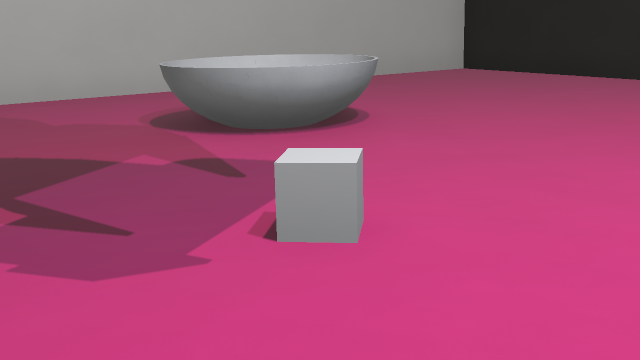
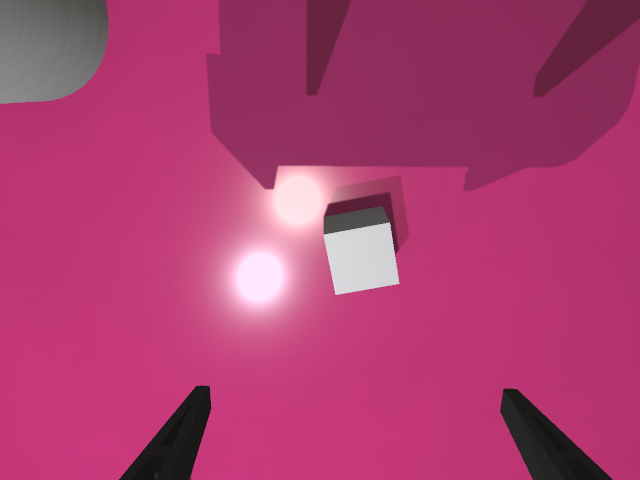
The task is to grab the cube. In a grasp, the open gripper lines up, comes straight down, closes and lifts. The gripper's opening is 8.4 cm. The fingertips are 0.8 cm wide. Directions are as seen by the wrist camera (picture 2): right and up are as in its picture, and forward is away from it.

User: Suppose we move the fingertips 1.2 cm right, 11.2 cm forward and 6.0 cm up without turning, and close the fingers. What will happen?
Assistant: A finger catches its edge, and pushes it aside.

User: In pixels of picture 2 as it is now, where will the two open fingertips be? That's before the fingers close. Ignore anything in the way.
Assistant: (281, 211) and (442, 212)

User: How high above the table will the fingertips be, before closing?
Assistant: 1.7 cm

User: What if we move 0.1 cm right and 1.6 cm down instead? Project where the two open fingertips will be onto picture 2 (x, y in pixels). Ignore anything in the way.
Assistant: (212, 451) and (503, 454)

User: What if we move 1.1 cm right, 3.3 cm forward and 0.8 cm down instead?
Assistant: (261, 389) and (495, 392)

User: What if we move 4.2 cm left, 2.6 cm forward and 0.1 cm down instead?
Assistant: (106, 374) and (350, 376)

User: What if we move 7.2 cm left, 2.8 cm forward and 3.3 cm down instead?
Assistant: (20, 466) and (262, 469)

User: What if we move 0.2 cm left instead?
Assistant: (202, 397) and (493, 400)

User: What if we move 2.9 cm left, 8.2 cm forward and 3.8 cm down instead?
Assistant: (187, 419) and (369, 421)

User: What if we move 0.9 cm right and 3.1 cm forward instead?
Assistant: (256, 368) and (493, 370)
